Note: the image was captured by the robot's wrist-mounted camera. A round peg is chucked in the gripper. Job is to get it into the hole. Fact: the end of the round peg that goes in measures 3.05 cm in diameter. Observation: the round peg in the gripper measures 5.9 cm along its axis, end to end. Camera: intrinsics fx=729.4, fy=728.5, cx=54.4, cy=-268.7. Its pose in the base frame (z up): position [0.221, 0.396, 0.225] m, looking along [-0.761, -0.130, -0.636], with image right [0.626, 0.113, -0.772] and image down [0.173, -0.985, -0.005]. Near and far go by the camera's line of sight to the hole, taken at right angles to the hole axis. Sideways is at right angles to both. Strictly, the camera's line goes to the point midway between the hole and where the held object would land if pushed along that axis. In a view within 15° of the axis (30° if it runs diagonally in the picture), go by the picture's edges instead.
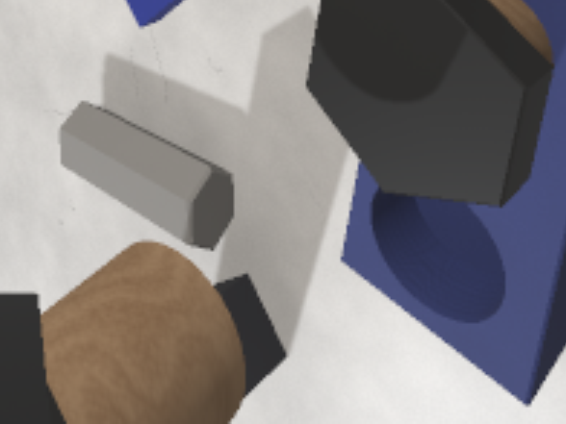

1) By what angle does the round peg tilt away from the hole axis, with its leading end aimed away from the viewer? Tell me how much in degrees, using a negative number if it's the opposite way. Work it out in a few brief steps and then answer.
If it were straight, the round peg would be seen about 54° from end-on
It's seen about 48° from end-on
Its rear end leans 54 - 48 = 6° toward the viewer, so its leading end points away from the viewer
So: 6
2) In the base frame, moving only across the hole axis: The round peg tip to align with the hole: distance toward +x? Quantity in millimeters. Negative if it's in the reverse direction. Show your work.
Move toward the bottom of the picture ≈ 18.2 mm, along [0.90, -0.44, 0.00]
Move away from the viewer ≈ 0.0 mm, along [-0.44, -0.90, 0.00]
x: 18.2 × 0.9 + 0.0 × -0.44 = 16.4 mm
So: 16.4
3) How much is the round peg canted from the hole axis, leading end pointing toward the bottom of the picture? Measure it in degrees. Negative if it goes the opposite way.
-5
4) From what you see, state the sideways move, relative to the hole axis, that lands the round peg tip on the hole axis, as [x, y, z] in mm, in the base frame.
[16.4, -8.0, 0.0]
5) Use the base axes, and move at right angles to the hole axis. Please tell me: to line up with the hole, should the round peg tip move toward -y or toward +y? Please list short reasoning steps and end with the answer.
Move toward the bottom of the picture ≈ 18.2 mm, along [0.90, -0.44, 0.00]
Move away from the viewer ≈ 0.0 mm, along [-0.44, -0.90, 0.00]
y: 18.2 × -0.44 + 0.0 × -0.9 = -8.0 mm
So: -y
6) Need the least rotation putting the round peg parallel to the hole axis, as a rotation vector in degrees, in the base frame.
[3, -7, 0]
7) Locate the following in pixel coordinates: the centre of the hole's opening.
(433, 246)
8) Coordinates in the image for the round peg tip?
(178, 324)
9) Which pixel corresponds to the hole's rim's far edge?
(395, 277)
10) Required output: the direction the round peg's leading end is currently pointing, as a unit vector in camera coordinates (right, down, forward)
[0.68, 0.04, 0.73]
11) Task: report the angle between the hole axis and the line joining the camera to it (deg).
39°
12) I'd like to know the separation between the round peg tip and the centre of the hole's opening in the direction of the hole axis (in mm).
76.1 mm
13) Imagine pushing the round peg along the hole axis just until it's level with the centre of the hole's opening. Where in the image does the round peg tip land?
(374, 173)
